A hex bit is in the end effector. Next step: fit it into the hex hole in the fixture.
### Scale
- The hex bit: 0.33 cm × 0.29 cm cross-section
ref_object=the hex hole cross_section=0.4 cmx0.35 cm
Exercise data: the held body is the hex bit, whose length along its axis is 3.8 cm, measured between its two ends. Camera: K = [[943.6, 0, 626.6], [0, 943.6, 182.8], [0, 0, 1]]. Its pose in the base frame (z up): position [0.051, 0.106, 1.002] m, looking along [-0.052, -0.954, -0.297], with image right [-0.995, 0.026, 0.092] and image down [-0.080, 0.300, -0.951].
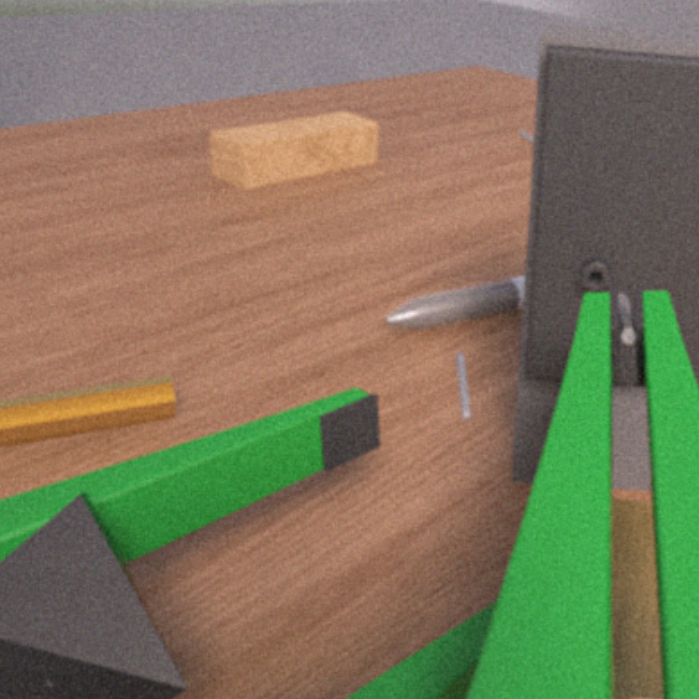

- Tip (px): (620, 299)
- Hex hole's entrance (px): (595, 278)
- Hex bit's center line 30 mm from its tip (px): (626, 327)
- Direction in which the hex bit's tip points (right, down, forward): [-0.05, -0.06, 1.00]
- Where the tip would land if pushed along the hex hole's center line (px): (619, 279)
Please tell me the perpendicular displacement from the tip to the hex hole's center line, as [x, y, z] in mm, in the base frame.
[5.8, 0.0, -0.2]
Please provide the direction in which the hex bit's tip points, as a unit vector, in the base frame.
[0.00, -0.97, -0.24]
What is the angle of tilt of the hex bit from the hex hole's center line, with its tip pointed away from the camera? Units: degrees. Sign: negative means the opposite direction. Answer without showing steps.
14
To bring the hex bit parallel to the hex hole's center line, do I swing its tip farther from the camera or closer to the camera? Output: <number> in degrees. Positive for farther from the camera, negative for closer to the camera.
-14
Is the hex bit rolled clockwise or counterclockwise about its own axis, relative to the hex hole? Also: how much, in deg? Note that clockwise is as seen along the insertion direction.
Unclear from this view: probably between 9 deg clockwise and 25 deg counterclockwise. I'd look again from closer, or from another side.
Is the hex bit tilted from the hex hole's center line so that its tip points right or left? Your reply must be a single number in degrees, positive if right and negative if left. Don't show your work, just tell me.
-1
